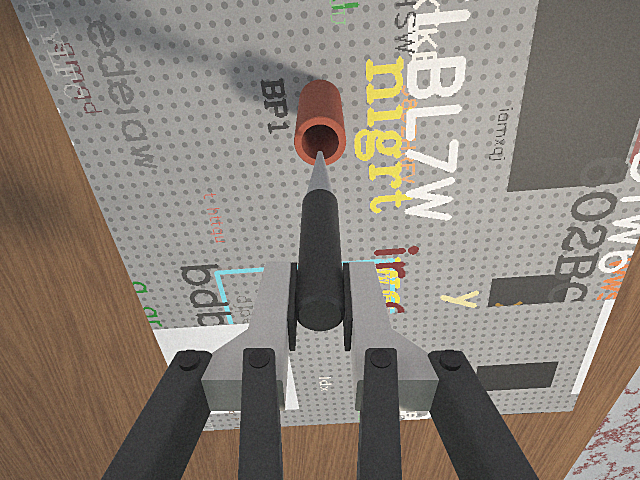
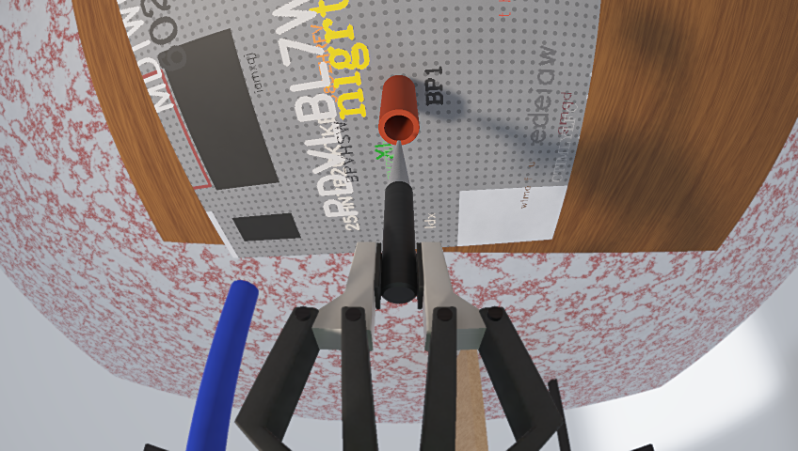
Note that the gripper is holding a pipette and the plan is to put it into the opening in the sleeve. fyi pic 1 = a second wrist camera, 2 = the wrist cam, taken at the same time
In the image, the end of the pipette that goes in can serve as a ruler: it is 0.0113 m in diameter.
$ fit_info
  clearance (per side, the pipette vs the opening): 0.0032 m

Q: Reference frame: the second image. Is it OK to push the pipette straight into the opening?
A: Yes. It's lined up and straight, so guide it straight in.

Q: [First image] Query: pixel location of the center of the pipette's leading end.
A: (320, 153)

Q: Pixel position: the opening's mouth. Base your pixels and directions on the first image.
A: (320, 142)

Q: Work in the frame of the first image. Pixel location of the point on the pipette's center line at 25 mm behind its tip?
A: (320, 178)

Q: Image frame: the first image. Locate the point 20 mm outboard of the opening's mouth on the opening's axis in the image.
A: (320, 160)

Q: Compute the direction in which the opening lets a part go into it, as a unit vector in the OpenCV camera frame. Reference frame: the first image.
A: [0.00, -0.57, 0.82]

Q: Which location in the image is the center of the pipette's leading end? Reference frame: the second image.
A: (398, 141)

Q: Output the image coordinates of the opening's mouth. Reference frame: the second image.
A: (398, 128)

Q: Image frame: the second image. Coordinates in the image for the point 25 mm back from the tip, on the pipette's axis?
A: (398, 166)

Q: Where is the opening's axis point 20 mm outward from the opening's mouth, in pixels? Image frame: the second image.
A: (398, 144)

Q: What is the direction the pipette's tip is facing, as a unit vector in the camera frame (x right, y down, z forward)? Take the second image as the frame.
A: [0.00, -0.70, 0.72]

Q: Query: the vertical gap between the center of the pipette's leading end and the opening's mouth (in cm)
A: 1.49

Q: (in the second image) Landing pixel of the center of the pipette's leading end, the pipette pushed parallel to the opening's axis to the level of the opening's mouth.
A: (398, 129)

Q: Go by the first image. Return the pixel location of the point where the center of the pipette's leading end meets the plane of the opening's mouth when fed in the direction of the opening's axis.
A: (320, 140)
